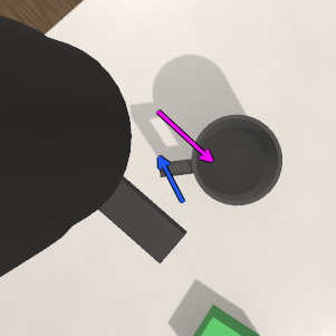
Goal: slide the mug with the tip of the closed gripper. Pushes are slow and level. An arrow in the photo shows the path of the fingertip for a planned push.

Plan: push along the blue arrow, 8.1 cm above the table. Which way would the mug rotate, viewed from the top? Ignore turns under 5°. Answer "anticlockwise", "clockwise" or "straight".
clockwise
